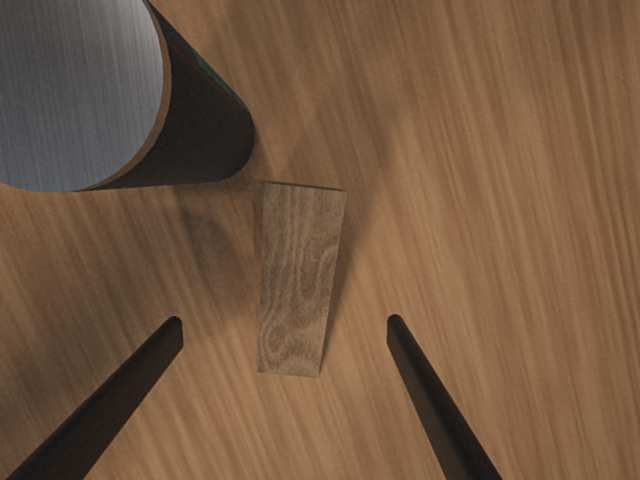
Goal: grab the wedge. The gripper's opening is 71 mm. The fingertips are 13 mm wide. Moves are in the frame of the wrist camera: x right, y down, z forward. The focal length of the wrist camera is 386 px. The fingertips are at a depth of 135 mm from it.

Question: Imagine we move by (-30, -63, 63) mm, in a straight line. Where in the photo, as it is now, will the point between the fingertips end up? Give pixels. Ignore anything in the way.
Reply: (238, 179)

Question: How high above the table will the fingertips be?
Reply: 20 mm

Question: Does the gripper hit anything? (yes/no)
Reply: yes
